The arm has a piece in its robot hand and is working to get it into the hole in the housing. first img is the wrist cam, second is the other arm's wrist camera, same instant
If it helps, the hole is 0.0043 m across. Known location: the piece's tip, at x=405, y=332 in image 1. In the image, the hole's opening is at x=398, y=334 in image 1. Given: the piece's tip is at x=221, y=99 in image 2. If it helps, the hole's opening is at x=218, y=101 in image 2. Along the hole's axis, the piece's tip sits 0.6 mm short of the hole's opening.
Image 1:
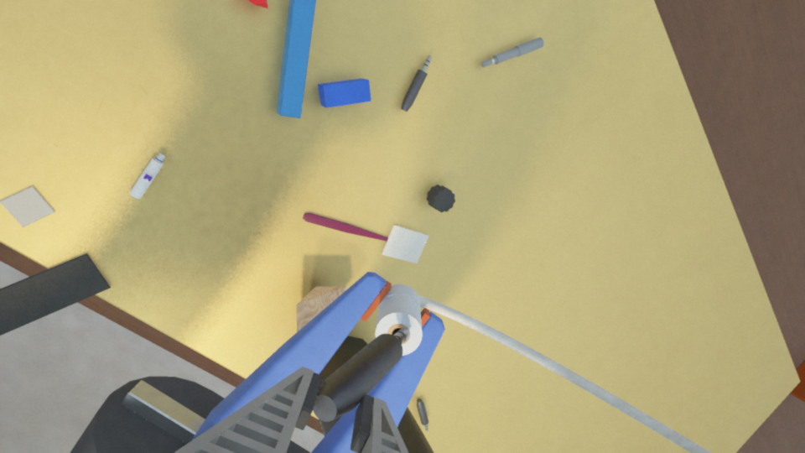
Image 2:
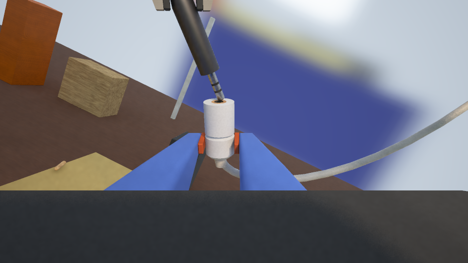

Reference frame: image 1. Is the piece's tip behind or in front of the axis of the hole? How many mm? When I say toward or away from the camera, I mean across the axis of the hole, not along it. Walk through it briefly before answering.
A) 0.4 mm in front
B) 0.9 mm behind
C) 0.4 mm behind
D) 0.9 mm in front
Image 1: leading end at x=405, y=332, hole at x=398, y=334
Image 2: leading end at x=221, y=99, hole at x=218, y=101
Let g be the gap along the axis, d the offset away from image 1's camera, and s the offset to the right in image 1
s ≈ 2.0 mm
In image 1 it looks -0.6 mm out along the axis: 0.43 g + 0.91 d - 0.01 s = -0.6
In image 2 it looks 1.0 mm out along the axis: 0.97 g - 0.21 d + 0.13 s = 1.0
Solving: g = 0.6 mm, d = -0.9 mm
Answer: D
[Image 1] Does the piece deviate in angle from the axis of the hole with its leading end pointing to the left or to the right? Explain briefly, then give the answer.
Leading end at x=405, y=332
30 mm back along its center line: x=362, y=372
If it were straight, that would be at x=405, y=386
The difference has a component of 43.1 px to the left
At about 4.14 px/mm, that's 43.1 / 4.14 = 10.4 mm
Its tail end leans asin(10.4 / 30) = 20° that way, so its leading end points to the right
Answer: right
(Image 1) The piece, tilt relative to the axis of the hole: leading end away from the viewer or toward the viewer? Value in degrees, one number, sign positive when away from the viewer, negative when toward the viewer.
5
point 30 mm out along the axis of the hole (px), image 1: x=397, y=388
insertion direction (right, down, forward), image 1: [0.01, -0.22, 0.97]
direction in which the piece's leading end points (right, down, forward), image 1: [0.36, -0.12, 0.93]
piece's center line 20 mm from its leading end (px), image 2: x=204, y=58
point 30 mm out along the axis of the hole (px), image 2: x=216, y=31
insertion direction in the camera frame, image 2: [0.00, 0.93, 0.38]
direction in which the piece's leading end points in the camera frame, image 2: [0.33, 0.81, 0.48]
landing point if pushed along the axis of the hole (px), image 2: x=221, y=100
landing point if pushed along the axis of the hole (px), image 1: x=405, y=331
